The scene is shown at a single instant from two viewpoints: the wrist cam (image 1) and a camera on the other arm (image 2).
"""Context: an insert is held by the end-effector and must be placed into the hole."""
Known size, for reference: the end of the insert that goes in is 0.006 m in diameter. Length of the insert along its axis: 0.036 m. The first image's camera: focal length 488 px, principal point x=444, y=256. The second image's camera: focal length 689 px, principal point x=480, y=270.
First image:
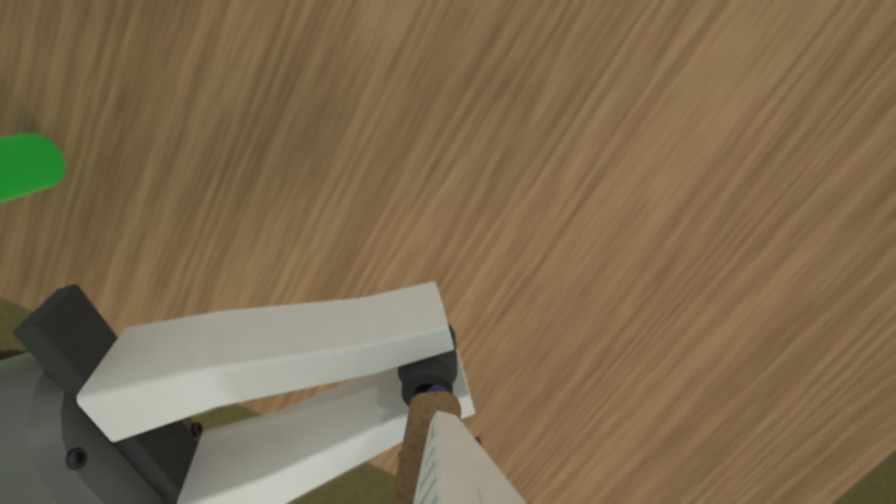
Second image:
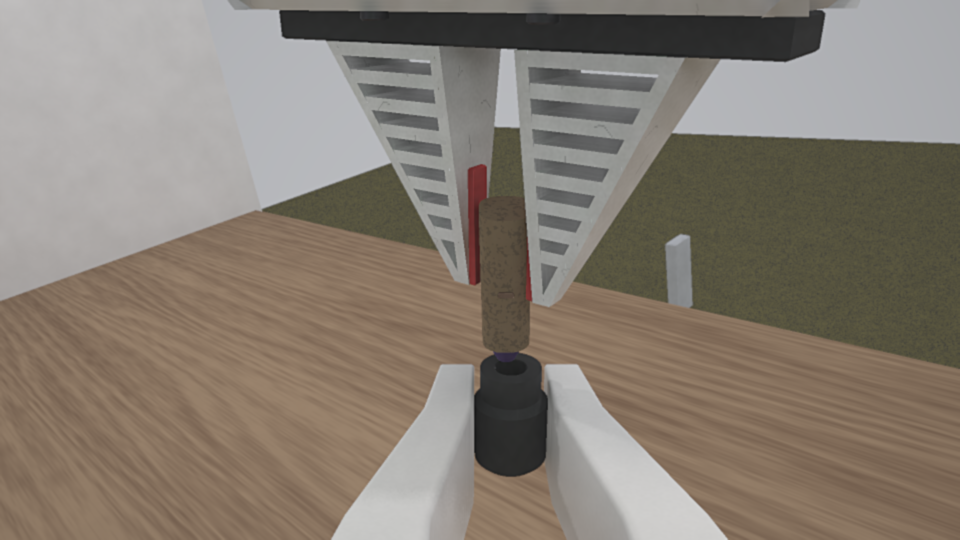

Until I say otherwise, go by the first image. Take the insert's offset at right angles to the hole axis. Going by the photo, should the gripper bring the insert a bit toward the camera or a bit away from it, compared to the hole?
A bit away from the camera, 2 mm.
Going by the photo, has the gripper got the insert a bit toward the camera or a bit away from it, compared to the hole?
A bit toward the camera, 2 mm.
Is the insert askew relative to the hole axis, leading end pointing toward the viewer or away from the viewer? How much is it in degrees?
1° toward
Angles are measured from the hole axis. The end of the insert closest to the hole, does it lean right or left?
It leans right.
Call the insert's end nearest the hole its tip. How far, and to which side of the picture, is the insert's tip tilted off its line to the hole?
6° to the right
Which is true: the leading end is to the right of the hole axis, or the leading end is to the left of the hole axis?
right
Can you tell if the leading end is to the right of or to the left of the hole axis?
right
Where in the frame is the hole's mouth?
x=427, y=393
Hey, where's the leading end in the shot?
x=438, y=390
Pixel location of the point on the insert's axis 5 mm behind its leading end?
x=436, y=405
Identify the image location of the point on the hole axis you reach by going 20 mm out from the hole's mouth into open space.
x=425, y=459
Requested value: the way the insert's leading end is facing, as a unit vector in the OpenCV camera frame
[0.09, -0.50, 0.86]
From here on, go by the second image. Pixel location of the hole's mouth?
x=510, y=367
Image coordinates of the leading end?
x=506, y=356
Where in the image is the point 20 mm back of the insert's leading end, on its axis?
x=505, y=277
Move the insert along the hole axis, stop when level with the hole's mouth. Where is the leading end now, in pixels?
x=506, y=359
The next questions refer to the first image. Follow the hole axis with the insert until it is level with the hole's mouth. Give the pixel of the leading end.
x=438, y=388
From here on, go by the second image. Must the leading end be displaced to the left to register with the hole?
no
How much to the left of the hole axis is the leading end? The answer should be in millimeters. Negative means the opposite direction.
1
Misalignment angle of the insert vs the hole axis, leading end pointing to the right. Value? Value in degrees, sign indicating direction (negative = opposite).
1
